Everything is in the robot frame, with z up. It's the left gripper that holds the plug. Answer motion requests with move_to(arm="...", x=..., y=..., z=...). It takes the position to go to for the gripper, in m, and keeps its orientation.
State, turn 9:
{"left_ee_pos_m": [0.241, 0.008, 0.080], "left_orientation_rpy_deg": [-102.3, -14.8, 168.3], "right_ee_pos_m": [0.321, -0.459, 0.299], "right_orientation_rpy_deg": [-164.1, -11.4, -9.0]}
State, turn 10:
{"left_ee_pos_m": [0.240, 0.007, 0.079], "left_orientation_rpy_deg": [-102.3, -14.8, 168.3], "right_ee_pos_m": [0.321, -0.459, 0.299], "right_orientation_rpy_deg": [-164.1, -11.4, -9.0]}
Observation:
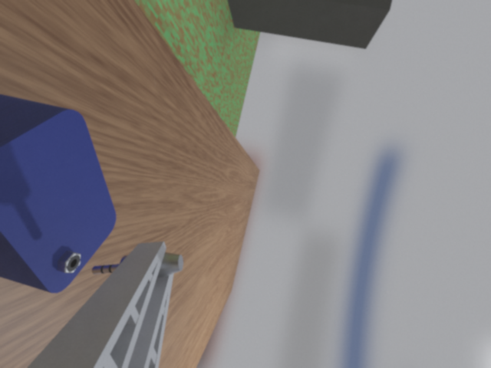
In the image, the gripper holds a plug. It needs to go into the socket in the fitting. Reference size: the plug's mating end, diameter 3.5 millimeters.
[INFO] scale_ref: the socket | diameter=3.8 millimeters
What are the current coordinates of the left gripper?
[0.240, 0.007, 0.079]
